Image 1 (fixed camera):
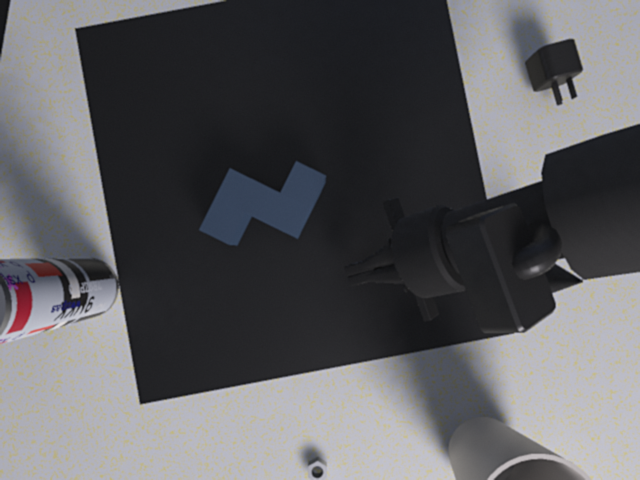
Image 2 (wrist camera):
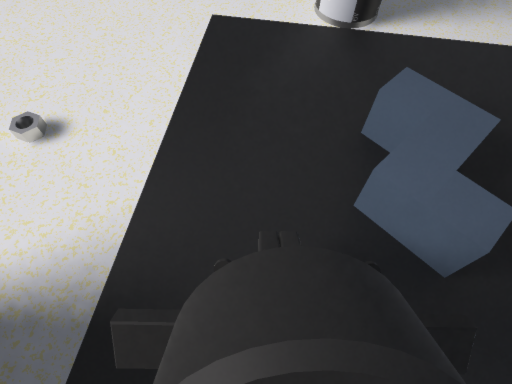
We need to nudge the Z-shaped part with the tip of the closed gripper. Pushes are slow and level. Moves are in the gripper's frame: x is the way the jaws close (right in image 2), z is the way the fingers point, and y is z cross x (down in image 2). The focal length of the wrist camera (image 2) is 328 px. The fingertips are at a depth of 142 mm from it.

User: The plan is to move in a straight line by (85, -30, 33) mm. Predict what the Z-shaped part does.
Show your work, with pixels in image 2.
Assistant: The push goes from (277, 243) to (445, 163).
In image 2, it goes mostly right.
The center of mass is at (424, 164). Projected to the push's height, it's at (430, 156).
The push's line passes below the center of mass.
Pushing right, below the center of mass, turns it counterclockwise.
Answer: It slides, and turns counterclockwise by about 20° (seen from above).

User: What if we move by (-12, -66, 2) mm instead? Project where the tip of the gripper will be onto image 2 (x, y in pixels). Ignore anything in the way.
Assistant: (253, 83)

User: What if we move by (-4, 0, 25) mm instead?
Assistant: (267, 222)

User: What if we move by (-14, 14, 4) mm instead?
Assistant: (245, 268)

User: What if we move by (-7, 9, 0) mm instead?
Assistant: (260, 262)

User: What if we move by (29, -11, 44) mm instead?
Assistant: (326, 192)
